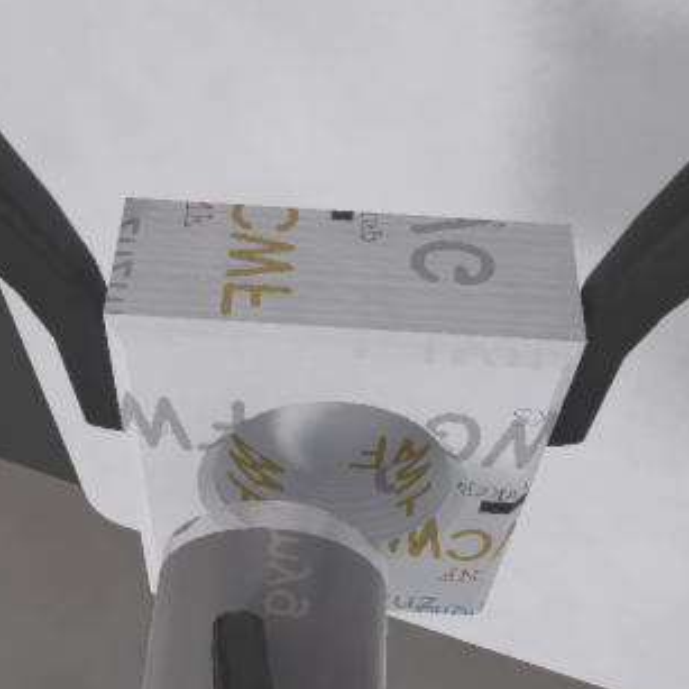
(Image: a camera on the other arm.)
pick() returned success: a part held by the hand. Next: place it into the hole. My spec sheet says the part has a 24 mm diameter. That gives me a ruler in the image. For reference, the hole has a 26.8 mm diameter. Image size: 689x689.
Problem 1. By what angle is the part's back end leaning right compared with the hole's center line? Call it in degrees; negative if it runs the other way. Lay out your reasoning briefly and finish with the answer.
Leading end at x=276, y=553
10 mm back along its center line: x=269, y=636
If it were straight, that would be at x=270, y=634
The difference has a component of 1.5 px left
At about 9.72 px/mm, that's 1.5 / 9.72 = 0.2 mm
Its back end leans asin(0.2 / 10) = 1° that way, so its leading end points right
So: -1
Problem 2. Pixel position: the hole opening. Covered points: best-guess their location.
x=331, y=493
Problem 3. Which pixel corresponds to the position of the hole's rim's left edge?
x=211, y=487
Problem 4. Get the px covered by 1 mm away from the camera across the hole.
5.5
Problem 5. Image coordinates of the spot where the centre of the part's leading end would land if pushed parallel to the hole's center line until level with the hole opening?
x=280, y=491
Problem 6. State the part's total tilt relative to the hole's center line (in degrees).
2
